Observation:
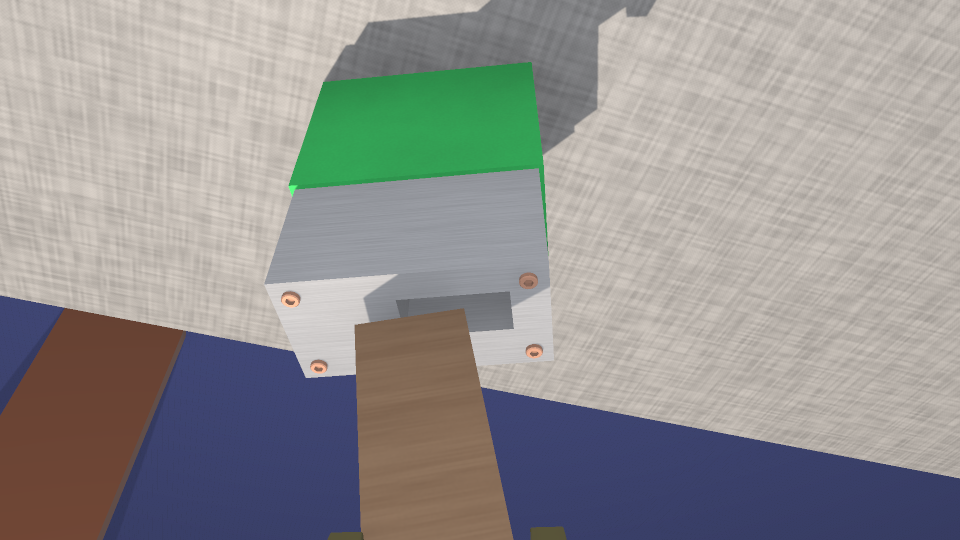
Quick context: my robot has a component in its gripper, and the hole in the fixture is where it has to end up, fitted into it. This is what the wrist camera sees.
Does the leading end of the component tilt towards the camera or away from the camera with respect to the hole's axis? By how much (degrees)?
away, 5°
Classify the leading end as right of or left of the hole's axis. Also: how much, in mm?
left, 11.2 mm
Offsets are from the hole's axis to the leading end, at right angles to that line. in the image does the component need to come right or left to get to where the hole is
right
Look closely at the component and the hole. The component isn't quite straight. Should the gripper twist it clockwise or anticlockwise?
anticlockwise
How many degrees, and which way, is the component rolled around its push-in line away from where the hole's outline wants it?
3° clockwise.
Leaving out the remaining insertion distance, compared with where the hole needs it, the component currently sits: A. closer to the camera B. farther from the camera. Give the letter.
B
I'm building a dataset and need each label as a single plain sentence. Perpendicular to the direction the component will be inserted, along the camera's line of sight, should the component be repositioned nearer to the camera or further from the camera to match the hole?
It should be repositioned nearer to the camera.
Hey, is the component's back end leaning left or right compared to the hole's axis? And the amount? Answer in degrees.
right, 9°
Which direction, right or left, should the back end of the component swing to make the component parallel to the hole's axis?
left
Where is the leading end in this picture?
[412, 334]
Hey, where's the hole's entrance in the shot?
[456, 314]
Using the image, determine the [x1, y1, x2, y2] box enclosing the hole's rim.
[395, 291, 513, 336]
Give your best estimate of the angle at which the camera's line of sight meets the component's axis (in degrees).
44°
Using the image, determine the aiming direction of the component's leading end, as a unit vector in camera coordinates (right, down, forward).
[-0.17, -0.63, 0.76]
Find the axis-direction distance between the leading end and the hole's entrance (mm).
6.1 mm
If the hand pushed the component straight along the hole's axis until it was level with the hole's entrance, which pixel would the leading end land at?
[414, 317]
